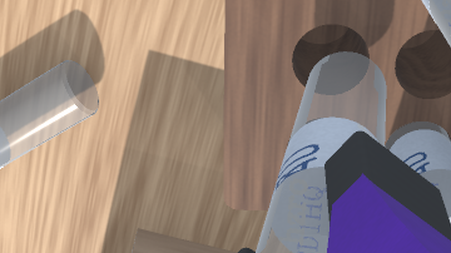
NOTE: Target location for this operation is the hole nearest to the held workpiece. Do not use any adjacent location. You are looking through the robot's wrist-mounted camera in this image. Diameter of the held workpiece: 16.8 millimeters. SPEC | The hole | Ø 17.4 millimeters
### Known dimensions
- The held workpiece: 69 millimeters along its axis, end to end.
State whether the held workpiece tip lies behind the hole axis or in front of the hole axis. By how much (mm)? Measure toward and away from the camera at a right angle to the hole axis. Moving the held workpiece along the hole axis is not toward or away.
2 mm behind
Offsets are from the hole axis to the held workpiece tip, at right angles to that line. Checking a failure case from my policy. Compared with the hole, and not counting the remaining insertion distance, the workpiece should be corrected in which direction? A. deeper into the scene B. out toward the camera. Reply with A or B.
B
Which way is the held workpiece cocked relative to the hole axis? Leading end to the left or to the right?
Right
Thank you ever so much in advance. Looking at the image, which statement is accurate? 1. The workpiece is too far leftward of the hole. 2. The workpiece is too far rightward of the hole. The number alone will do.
2
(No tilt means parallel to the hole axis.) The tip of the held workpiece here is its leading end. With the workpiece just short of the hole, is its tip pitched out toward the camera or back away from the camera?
Back away from the camera
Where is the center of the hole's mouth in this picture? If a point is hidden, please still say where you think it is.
(331, 60)
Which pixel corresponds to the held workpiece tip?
(346, 87)
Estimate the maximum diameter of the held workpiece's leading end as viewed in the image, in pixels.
71
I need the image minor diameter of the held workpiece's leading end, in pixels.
65
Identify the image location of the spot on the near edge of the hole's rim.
(322, 25)
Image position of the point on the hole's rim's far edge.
(339, 94)
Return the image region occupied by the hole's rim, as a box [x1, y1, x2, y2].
[292, 24, 369, 95]
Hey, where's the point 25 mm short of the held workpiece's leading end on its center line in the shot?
(338, 138)
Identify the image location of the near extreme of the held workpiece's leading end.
(339, 54)
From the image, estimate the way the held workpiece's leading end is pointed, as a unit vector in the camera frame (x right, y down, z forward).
[0.13, -0.49, 0.86]
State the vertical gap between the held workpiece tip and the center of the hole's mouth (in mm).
10
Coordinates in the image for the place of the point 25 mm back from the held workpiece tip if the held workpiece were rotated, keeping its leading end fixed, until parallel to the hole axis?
(361, 147)
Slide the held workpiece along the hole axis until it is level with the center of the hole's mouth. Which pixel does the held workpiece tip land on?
(342, 67)
